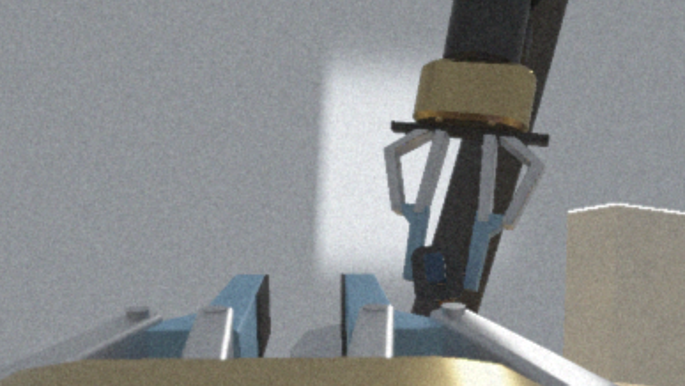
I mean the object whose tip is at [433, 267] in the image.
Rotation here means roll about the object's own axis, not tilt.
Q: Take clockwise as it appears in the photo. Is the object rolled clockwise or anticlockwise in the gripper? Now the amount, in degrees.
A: anticlockwise, 17°
